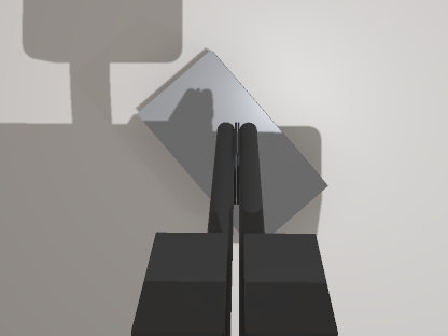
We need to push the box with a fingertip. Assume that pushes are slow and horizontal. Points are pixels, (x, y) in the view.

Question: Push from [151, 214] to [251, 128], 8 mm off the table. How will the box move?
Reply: It slides along with almost no turn.
